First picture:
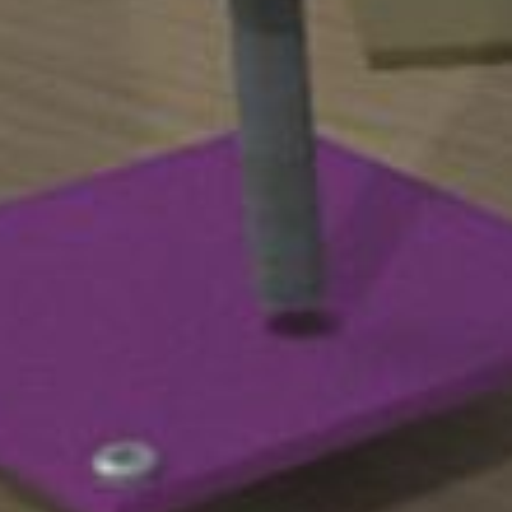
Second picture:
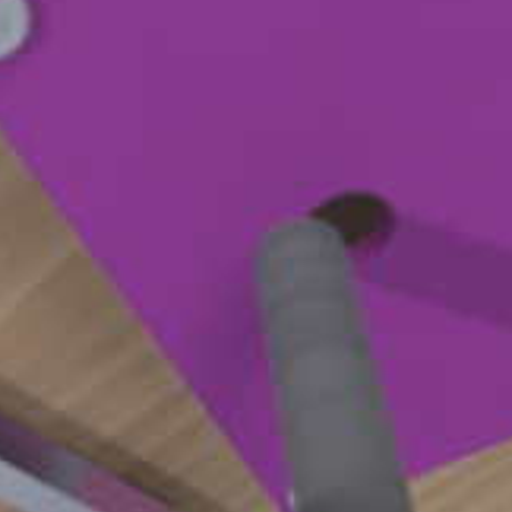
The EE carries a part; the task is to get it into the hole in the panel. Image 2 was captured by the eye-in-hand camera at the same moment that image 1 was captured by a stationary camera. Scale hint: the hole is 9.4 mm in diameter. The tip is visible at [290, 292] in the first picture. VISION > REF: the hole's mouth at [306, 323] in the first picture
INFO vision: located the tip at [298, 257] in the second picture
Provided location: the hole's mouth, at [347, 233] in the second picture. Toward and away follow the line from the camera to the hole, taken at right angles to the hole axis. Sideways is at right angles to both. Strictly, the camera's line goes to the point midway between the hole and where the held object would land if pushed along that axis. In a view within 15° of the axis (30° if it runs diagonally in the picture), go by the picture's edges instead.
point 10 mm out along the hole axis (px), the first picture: [306, 246]
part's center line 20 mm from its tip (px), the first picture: [277, 140]
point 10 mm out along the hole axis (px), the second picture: [368, 296]
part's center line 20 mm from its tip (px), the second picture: [327, 390]
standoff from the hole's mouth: 0.7 cm
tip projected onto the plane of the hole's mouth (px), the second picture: [286, 212]
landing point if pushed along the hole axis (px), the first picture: [290, 348]

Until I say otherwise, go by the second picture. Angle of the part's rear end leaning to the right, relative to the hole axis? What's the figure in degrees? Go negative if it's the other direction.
-2

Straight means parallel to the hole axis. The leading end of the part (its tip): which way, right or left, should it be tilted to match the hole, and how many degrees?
Left, 2°

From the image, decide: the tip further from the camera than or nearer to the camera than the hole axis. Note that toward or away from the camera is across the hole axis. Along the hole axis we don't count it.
nearer

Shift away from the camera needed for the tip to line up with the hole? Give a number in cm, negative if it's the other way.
0.5

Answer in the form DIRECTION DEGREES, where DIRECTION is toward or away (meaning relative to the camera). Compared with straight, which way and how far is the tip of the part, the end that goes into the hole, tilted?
away 5

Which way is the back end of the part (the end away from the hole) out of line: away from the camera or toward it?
Toward it
